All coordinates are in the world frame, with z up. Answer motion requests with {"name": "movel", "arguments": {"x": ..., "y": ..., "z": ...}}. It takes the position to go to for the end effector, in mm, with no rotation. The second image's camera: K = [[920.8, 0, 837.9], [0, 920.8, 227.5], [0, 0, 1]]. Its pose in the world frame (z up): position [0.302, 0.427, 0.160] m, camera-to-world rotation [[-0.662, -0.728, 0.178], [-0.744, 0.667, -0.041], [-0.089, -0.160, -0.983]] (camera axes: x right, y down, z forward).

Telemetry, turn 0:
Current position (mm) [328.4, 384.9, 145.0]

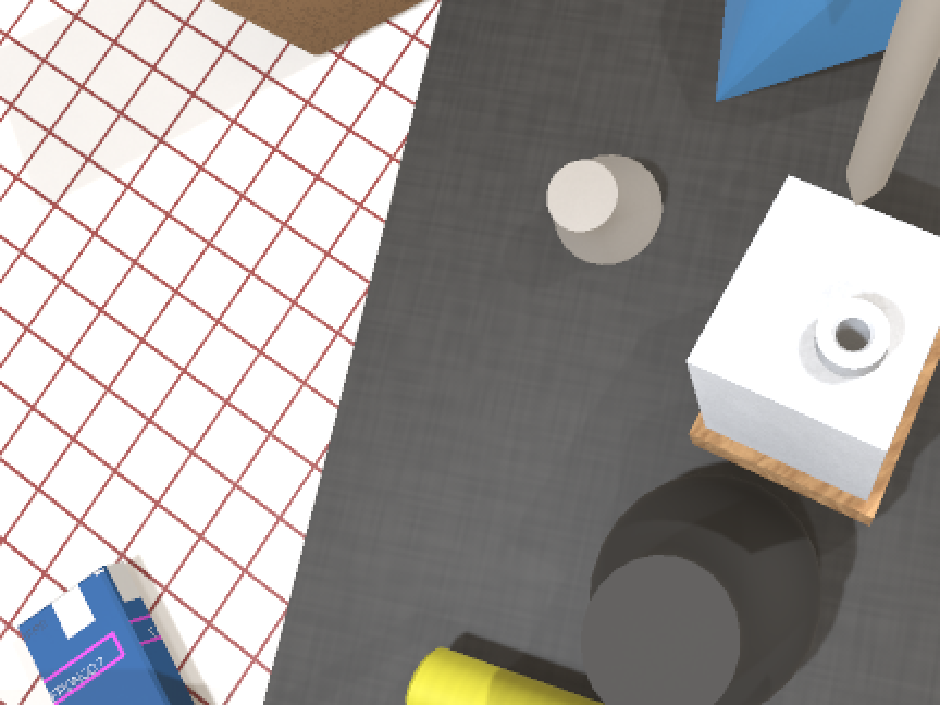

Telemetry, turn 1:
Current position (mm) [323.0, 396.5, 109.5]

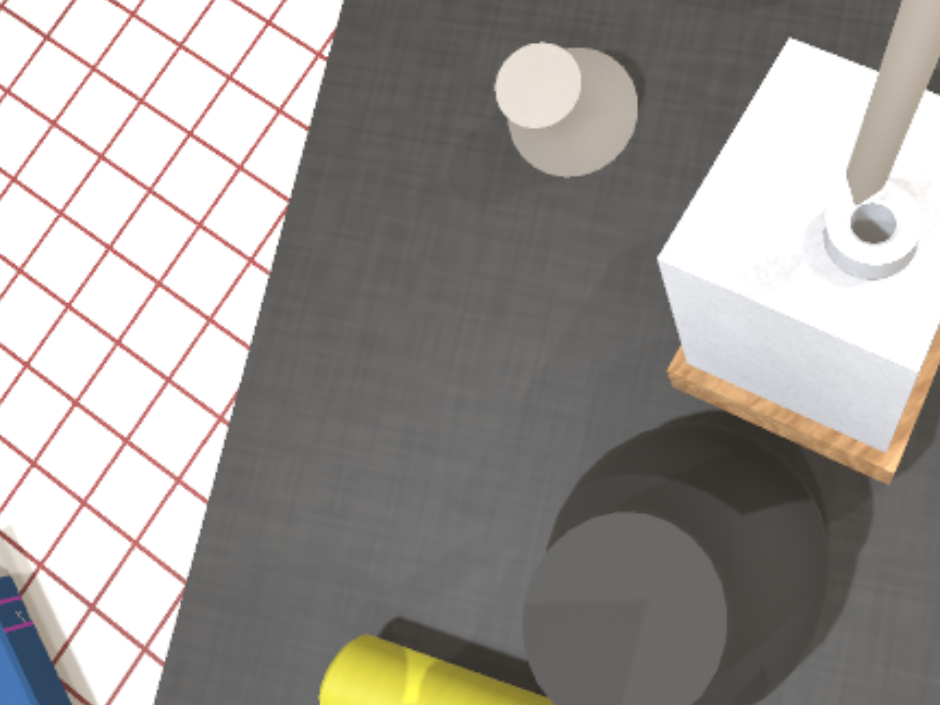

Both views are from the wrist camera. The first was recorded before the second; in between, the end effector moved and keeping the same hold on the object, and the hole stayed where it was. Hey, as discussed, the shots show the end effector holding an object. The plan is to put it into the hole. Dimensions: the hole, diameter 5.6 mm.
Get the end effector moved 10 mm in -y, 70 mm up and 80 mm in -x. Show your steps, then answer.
Now at [323.0, 396.5, 109.5]
Move by [-80.0, -10.0, 70.0]
x: 323.0 - 80.0 = 243.0
y: 396.5 - 10.0 = 386.5
z: 109.5 + 70.0 = 179.5
Answer: {"name": "movel", "arguments": {"x": 243.0, "y": 386.5, "z": 179.5}}
